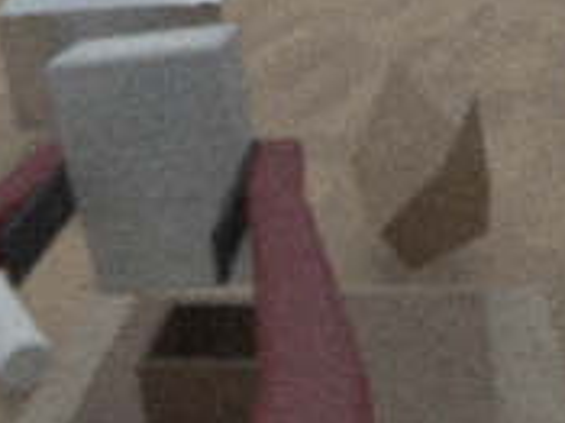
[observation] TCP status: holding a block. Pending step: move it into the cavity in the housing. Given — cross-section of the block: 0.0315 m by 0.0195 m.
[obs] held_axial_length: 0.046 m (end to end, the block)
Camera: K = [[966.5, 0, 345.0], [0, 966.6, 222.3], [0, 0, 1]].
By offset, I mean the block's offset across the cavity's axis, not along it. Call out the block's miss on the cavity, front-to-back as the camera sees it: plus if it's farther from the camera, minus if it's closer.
+5 mm

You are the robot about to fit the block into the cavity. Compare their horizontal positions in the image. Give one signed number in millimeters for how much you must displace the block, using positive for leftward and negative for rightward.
-8 mm

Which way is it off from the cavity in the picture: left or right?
Left

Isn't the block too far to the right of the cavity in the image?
No

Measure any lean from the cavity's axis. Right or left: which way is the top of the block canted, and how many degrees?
Left, 4 degrees

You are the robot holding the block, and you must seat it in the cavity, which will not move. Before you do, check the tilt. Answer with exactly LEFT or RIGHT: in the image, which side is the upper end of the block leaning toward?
LEFT

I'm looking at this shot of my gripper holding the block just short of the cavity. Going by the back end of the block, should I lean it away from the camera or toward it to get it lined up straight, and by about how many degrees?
Toward the camera, 5°

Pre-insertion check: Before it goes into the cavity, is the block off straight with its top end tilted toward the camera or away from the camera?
Its top end is tilted 5° away from the camera.
